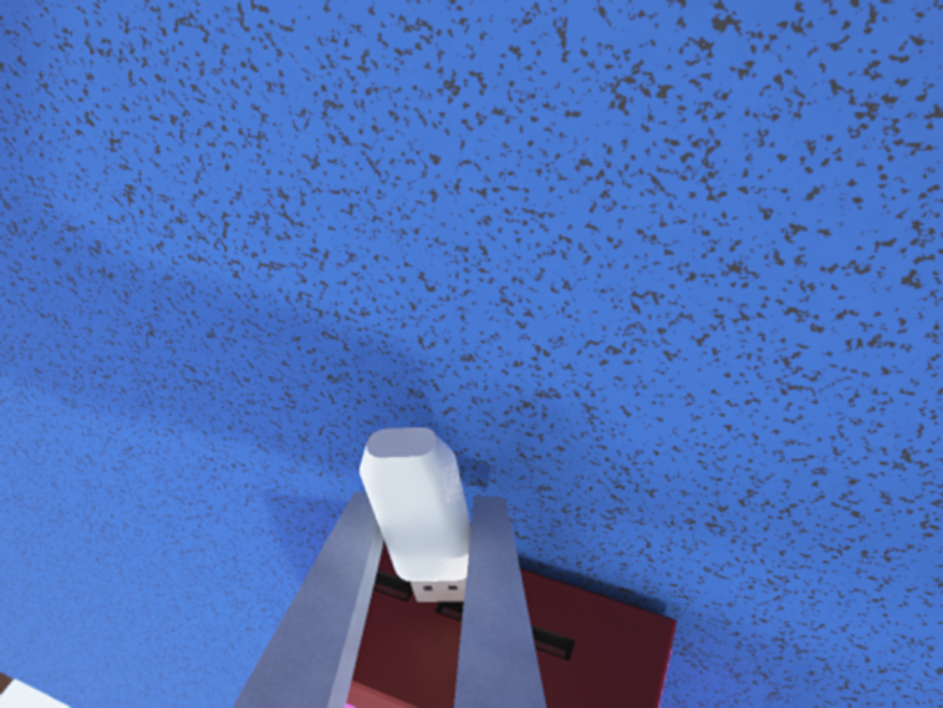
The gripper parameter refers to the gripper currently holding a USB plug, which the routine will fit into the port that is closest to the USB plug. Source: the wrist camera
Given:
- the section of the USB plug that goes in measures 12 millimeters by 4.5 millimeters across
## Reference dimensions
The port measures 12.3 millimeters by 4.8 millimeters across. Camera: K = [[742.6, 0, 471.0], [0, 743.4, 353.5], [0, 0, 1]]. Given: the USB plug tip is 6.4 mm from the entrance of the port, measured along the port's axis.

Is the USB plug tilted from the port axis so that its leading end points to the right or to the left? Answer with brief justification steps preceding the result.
Leading end at (445, 592)
30 mm back along its center line: (421, 509)
If it were straight, that would be at (430, 513)
The difference has a component of 9.2 px to the left
At about 5.36 px/mm, that's 9.2 / 5.36 = 1.7 mm
Its tail end leans asin(1.7 / 30) = 3° that way, so its leading end points to the right
Answer: right
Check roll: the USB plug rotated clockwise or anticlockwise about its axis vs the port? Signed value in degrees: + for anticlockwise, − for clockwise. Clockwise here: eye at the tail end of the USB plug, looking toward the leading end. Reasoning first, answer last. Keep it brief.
Across its leading end, its midline runs from (418, 592) to (473, 591)
Matched to the port, that would run from (420, 584) to (471, 600)
So it's rolled about 19° anticlockwise
Answer: +19
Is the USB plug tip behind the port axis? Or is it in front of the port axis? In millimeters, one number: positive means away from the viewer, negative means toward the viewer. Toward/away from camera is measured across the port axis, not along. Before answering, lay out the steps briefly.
Leading end at (445, 592), port at (463, 611)
Gap along the axis ≈ 6.4 mm
Pushed straight in, it lands at (448, 606)
Its miss has a component of 8.1 px away from the viewer
Scale that way ≈ 4.27 px/mm
Offset = 8.1 / 4.27 = 1.9 mm
Answer: +1.9
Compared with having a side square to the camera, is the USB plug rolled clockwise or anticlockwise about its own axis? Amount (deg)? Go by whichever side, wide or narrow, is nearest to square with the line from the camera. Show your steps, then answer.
Across its leading end, its midline runs from (418, 592) to (473, 591)
Square to the camera, that would run from (418, 601) to (471, 583)
So it's rolled about 20° clockwise
Answer: clockwise, 20°
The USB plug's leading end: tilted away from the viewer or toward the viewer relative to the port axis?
toward
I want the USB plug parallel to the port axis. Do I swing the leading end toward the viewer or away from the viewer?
away
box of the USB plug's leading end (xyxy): [416, 582, 473, 602]
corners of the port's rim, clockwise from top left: (442, 593), (493, 611), (485, 631), (433, 612)
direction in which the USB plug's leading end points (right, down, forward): [0.13, 0.73, 0.67]
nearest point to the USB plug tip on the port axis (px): (461, 597)
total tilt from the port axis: 4°
